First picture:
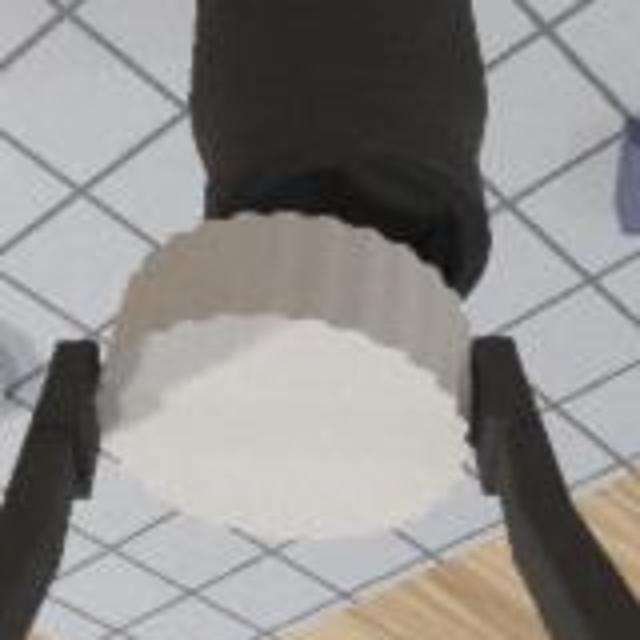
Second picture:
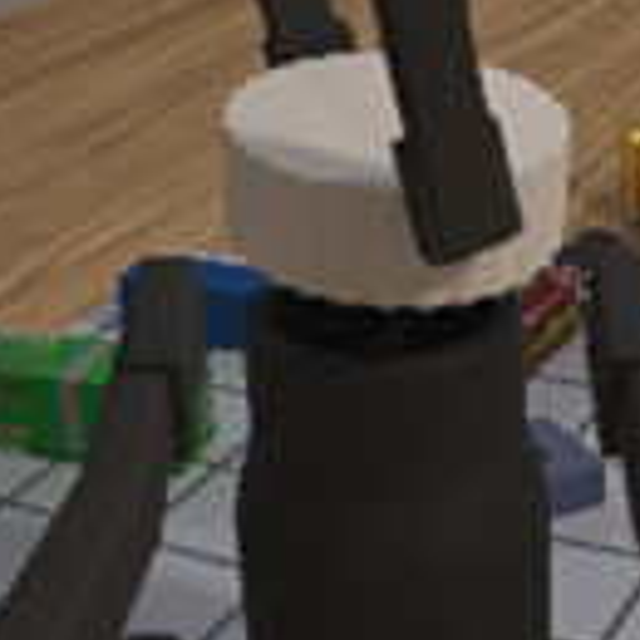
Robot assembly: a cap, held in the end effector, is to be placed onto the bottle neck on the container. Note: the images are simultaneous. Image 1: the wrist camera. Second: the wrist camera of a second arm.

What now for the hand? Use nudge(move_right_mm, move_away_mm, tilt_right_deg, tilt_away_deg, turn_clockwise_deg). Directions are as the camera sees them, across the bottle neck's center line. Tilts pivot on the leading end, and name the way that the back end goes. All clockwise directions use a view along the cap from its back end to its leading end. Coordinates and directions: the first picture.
nudge(7.9, 0.9, 7, -1, 0)
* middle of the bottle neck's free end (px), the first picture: [346, 255]
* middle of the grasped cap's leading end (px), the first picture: [294, 336]
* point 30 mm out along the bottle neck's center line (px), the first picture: [356, 415]
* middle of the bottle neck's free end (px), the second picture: [382, 306]
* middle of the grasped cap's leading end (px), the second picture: [393, 223]
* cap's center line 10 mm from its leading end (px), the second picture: [395, 161]
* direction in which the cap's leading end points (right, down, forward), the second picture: [-0.03, 0.93, 0.36]
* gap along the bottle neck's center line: 16.6 mm
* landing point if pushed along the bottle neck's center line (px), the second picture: [397, 326]
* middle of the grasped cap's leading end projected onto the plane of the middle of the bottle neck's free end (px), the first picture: [293, 253]

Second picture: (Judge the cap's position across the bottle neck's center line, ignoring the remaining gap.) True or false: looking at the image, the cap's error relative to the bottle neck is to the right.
True

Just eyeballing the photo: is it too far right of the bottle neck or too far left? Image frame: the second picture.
It's too far right.
